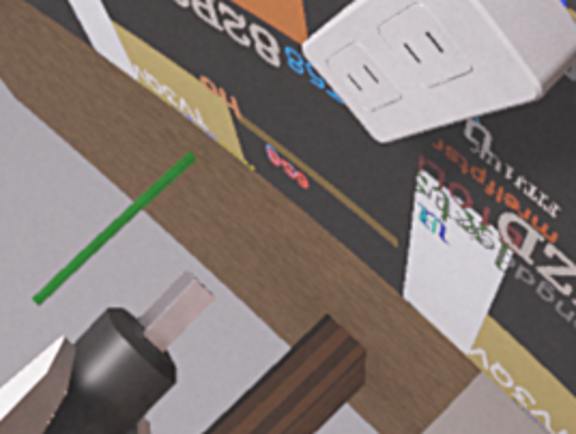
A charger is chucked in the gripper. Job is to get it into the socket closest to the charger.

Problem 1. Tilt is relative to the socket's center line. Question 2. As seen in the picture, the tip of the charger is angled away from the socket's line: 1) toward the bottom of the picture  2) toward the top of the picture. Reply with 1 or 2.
2
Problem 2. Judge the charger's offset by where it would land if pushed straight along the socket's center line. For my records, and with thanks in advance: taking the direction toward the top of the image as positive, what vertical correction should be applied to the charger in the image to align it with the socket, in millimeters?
+5 mm
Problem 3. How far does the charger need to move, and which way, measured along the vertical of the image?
5 mm toward the top
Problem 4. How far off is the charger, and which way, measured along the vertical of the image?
5 mm toward the bottom
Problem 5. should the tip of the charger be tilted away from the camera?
yes
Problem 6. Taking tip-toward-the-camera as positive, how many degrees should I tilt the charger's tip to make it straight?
-8 degrees
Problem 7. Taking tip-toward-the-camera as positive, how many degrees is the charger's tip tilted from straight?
8 degrees
